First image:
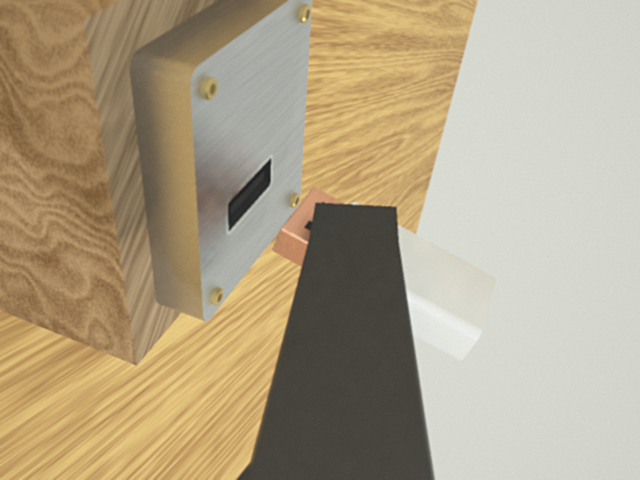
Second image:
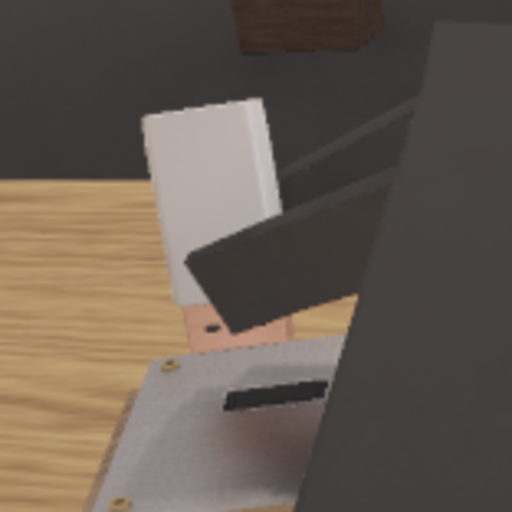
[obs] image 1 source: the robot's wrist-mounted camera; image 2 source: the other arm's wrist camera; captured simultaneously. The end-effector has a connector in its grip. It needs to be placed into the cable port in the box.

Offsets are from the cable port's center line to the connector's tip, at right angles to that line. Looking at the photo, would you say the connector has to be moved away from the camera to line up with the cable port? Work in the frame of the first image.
No
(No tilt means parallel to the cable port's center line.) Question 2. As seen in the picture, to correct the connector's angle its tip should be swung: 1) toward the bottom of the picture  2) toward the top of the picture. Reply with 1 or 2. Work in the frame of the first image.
1
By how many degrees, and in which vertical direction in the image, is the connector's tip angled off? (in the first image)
11.0° up
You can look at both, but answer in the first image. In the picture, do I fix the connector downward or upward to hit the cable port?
Fix it upward in the picture.
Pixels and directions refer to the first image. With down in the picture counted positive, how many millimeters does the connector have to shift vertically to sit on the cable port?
-2 mm
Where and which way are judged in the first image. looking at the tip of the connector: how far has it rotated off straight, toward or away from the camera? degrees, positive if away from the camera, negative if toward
-10.5°
